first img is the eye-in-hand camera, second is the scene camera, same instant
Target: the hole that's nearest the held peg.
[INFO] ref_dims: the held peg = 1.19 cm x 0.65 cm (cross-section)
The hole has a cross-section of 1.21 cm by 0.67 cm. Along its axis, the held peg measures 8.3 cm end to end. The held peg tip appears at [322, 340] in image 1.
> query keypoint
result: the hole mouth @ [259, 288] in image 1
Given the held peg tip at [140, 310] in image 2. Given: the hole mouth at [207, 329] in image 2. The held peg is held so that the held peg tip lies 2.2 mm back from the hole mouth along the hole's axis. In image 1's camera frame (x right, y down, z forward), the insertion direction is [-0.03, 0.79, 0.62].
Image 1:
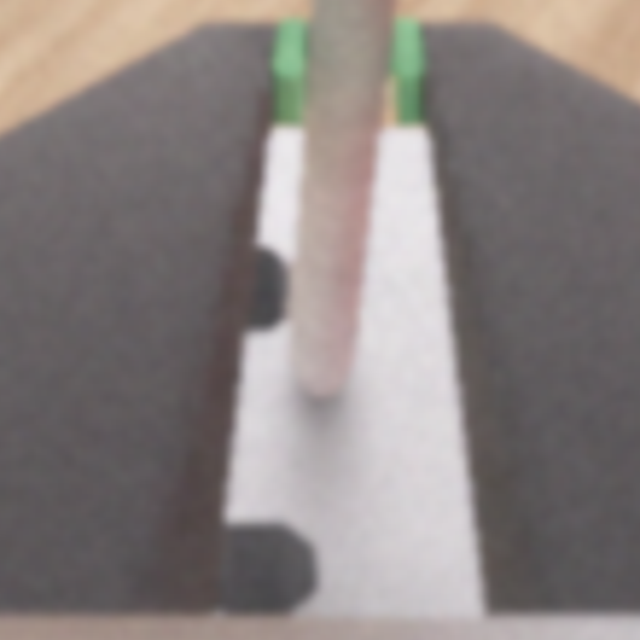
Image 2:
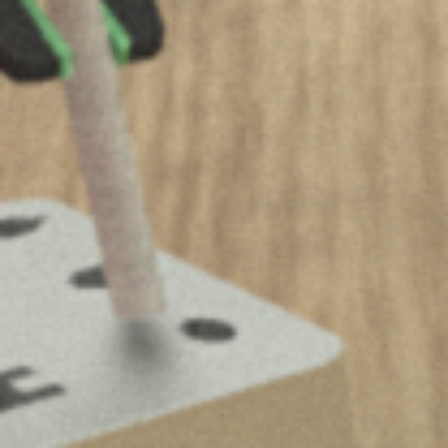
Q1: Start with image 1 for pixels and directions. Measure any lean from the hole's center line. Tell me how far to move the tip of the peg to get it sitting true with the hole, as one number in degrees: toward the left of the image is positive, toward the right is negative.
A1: -2°

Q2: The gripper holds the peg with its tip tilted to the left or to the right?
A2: The tip is tilted to the left.

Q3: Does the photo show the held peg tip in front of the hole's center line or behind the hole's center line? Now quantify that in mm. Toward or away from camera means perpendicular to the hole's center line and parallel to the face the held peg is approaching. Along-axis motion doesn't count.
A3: In front, 9 mm

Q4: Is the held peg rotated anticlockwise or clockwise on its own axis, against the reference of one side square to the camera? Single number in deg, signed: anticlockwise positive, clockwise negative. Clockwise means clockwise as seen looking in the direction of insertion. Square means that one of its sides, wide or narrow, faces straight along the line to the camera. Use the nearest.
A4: 3

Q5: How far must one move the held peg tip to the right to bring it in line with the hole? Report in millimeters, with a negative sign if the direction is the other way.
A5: -6

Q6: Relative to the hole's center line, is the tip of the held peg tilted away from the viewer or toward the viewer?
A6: Away

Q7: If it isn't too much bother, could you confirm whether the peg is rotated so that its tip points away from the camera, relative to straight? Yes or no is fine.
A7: Yes
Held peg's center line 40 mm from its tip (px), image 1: [350, 43]
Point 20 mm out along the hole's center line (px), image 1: [260, 130]
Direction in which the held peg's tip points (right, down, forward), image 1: [-0.06, 0.69, 0.72]
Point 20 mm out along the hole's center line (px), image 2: [190, 193]
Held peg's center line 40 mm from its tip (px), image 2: [78, 33]
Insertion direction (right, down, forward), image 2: [0.11, 0.95, 0.29]
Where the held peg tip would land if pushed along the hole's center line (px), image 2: [142, 325]
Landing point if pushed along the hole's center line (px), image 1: [321, 357]
